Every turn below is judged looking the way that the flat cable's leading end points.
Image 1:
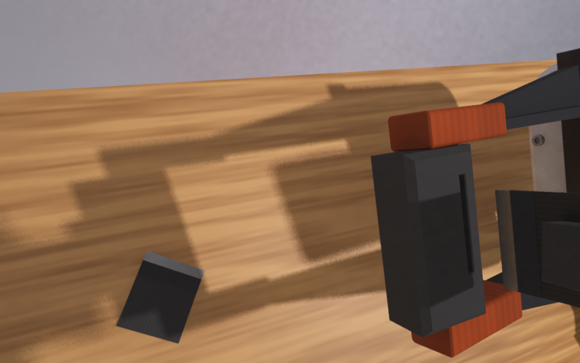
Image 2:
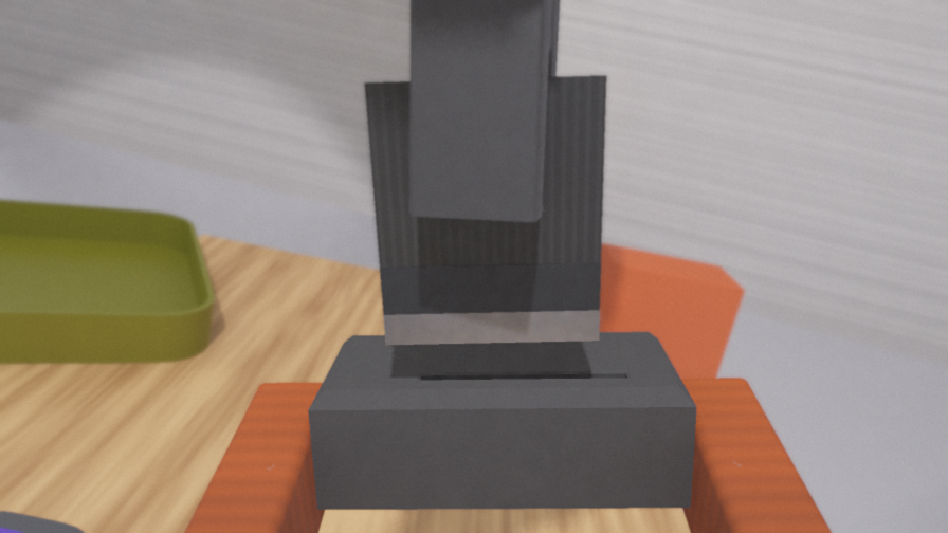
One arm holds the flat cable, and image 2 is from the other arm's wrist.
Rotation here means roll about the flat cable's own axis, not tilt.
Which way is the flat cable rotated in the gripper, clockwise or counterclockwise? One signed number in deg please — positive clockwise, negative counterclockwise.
-9
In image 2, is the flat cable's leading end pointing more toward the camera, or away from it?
Away
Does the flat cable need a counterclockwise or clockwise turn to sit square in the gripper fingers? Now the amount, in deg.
Clockwise, 9°
